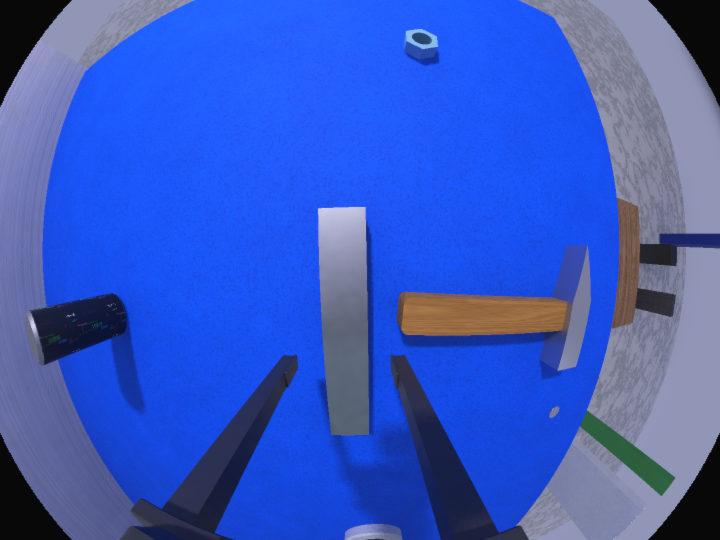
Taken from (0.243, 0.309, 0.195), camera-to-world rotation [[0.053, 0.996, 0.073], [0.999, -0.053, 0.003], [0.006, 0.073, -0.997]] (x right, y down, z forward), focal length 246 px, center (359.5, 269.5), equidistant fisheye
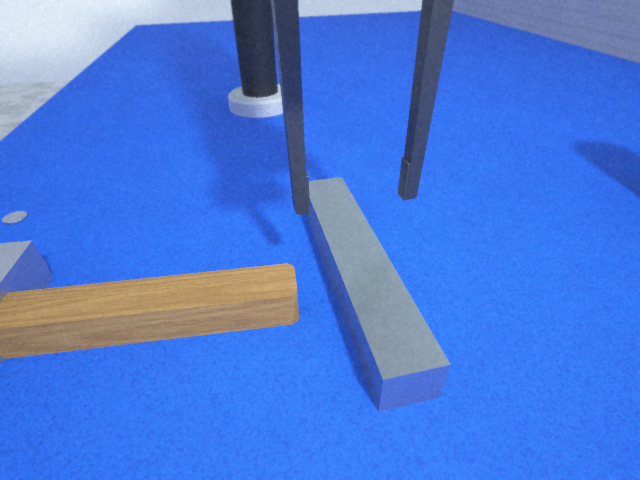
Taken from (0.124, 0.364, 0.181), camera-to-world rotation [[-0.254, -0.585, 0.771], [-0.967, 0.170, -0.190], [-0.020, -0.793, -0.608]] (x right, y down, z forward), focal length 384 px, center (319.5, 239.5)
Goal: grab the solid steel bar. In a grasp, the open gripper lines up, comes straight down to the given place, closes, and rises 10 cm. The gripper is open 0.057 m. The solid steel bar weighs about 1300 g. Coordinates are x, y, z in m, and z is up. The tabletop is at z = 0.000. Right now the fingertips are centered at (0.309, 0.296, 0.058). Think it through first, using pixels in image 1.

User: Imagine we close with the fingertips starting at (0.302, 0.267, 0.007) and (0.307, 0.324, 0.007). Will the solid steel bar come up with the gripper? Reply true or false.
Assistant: Open fingertips: (311, 327) and (381, 330)
Their height above the table: 0.007 m
Way in: clear.
The fingers overlap it by 0.021 m from their tips.
Width at the pads: 0.033 m
Once gripped, the pads press on it head-on.
Weight: about 1300 g
Center of mass: (346, 332), 0.000 m horizontally from the middle of where it's gripped
The pads can hold that.
Answer: true
